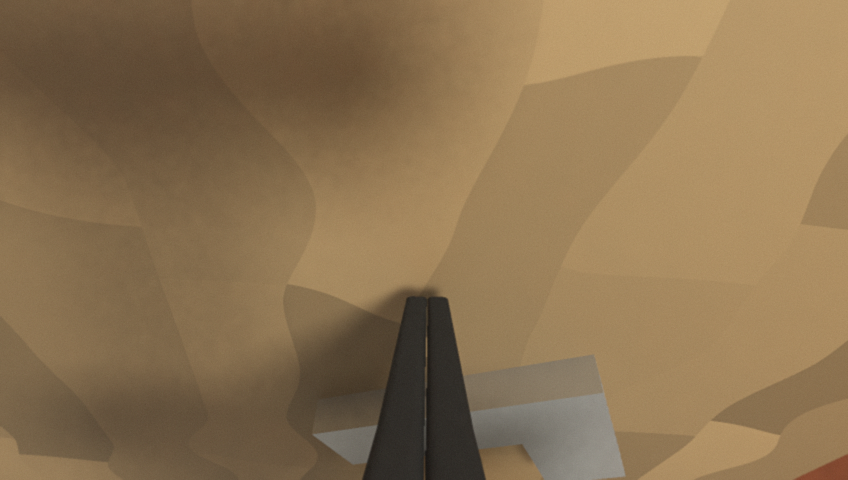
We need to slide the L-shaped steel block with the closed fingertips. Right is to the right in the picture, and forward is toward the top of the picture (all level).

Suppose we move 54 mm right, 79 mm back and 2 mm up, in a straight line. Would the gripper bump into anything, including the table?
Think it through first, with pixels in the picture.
Path of the gripper's tip: (427, 306) to (578, 441)
Height above the table: 5 mm to 7 mm
After 39 mm, a finger hits the L-shaped steel block at (517, 405).
Answer: Yes.

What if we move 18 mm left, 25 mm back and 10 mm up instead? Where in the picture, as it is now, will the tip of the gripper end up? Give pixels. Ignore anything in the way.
(358, 390)
